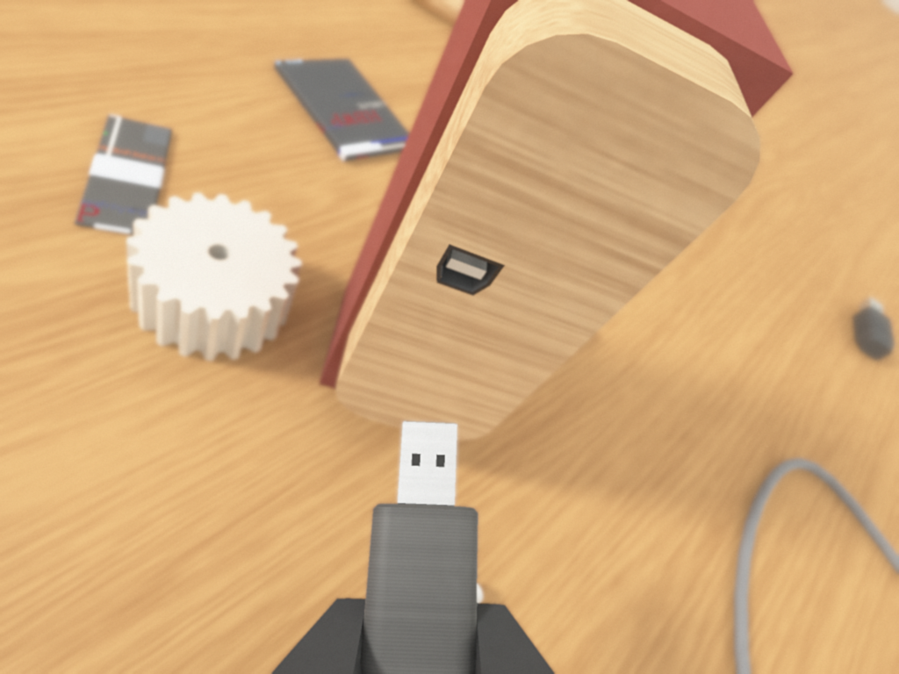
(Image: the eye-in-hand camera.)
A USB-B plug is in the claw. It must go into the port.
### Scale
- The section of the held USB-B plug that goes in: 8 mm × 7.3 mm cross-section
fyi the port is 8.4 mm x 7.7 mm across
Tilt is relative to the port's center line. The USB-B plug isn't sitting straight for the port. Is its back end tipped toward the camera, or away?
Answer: Away
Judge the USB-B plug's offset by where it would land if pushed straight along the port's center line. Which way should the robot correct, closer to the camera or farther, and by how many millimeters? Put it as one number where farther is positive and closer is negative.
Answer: -9.1 mm
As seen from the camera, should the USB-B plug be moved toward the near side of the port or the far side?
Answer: near
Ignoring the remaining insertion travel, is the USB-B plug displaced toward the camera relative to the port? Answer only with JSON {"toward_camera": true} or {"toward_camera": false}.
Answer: {"toward_camera": false}
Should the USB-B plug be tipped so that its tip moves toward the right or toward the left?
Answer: Its tip should move toward the right.
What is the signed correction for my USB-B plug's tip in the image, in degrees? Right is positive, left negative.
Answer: 4°
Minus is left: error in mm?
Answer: -2.8 mm
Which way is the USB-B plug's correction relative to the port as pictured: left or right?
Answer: Right
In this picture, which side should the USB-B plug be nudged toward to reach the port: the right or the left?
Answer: It should be nudged toward the right.
